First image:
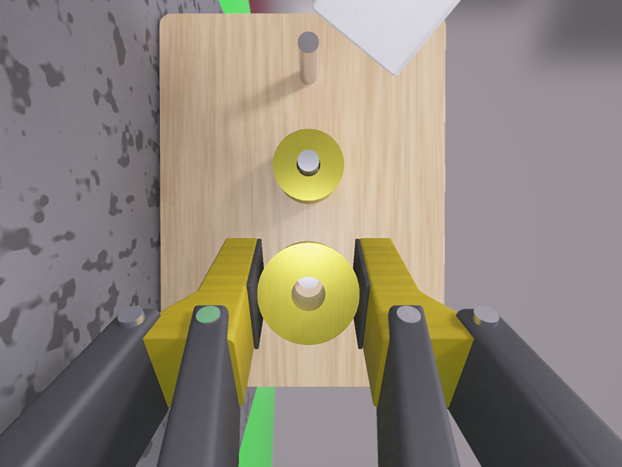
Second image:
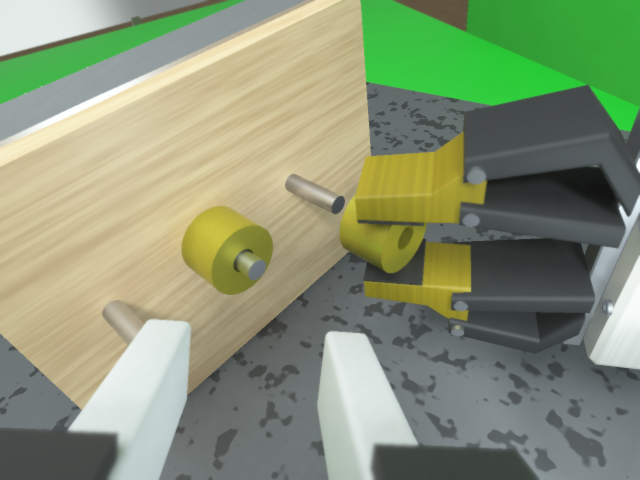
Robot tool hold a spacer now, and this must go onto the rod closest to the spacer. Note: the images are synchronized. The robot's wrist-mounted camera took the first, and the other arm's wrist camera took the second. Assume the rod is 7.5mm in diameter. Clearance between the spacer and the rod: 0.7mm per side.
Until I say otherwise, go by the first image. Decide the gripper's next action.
It's lined up and straight, so slide it straight on.
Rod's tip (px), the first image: (308, 277)
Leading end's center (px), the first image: (308, 283)
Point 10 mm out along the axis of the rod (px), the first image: (308, 282)
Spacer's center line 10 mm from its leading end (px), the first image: (308, 288)
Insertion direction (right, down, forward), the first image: [0.00, -0.01, 1.00]
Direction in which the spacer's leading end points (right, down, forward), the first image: [0.00, -0.01, 1.00]
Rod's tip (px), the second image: (338, 205)
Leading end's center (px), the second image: (363, 217)
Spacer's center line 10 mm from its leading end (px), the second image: (385, 228)
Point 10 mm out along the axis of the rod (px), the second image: (358, 215)
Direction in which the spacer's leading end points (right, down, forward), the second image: [-0.71, -0.39, 0.58]
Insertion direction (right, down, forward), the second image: [-0.71, -0.40, 0.58]
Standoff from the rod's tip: 12.3 mm
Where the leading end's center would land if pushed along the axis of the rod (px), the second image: (338, 205)
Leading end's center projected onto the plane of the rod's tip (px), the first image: (308, 277)
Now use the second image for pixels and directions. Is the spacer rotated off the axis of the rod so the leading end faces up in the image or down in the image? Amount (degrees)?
0 degrees
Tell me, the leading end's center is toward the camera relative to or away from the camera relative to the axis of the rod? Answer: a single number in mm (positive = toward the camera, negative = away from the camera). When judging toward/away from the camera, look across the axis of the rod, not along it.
0.1
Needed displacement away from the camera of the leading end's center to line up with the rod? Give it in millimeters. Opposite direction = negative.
0.1
